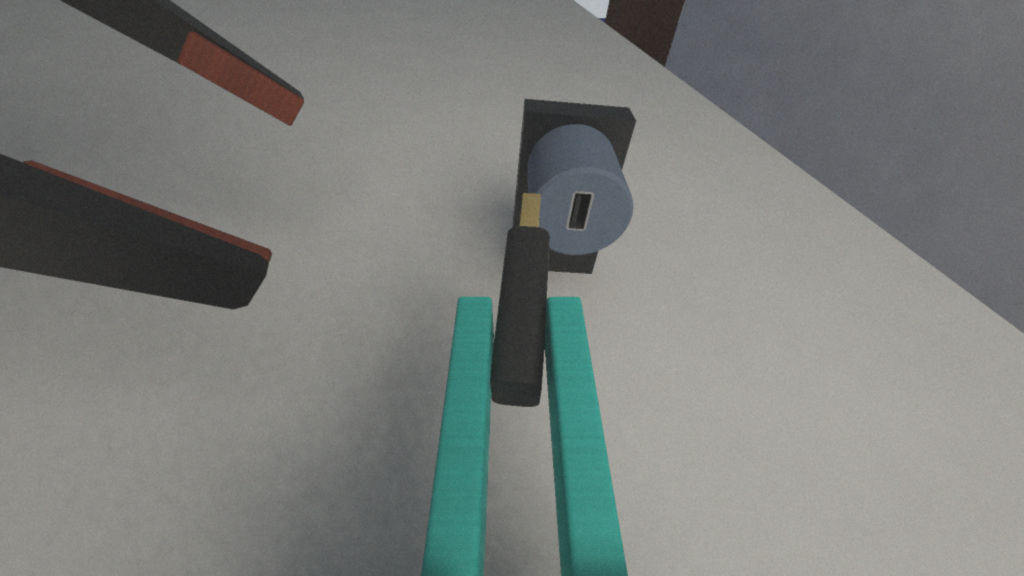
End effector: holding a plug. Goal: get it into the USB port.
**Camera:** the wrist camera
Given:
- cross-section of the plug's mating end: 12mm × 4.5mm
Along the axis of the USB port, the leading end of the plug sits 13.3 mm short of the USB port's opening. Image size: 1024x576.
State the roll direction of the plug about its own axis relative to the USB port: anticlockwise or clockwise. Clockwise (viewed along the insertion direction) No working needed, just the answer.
Anticlockwise
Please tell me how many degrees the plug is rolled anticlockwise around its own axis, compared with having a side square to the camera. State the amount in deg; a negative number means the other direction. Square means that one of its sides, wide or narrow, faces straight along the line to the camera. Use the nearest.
2
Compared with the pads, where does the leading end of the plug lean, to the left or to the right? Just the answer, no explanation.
Right
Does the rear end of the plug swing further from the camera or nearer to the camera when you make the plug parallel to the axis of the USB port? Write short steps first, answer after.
If it were straight, the plug would be seen about 33° from end-on
It's seen about 46° from end-on
Its rear end leans 46 - 33 = 13° further from the camera, so its leading end points nearer to the camera
Final answer: Nearer
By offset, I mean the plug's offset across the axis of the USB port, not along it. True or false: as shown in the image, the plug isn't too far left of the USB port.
False
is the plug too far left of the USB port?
yes
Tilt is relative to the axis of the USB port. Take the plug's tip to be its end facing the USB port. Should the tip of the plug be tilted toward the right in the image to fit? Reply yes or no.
no
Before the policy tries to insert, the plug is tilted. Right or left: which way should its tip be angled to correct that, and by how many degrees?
Left, 7 degrees
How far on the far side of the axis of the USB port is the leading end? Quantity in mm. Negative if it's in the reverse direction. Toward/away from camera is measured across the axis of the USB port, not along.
-11.8
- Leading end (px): (531, 209)
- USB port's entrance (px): (579, 211)
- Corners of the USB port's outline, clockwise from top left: (575, 192), (592, 194), (583, 229), (567, 228)
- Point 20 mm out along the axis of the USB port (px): (588, 253)
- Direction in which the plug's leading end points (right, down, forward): [0.09, -0.83, 0.54]
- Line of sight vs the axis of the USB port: 34°
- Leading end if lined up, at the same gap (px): (585, 238)
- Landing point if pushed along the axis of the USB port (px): (529, 184)
